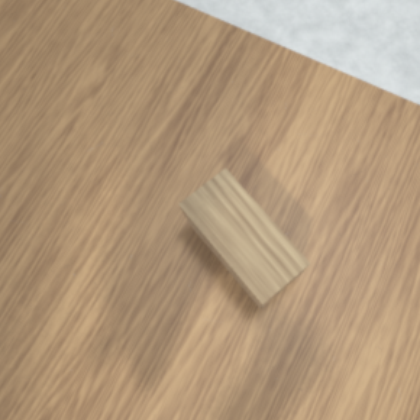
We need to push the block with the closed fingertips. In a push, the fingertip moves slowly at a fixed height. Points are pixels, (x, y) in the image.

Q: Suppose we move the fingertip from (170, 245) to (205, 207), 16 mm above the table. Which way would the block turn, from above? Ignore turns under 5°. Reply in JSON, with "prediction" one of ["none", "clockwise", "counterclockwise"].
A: {"prediction": "clockwise"}
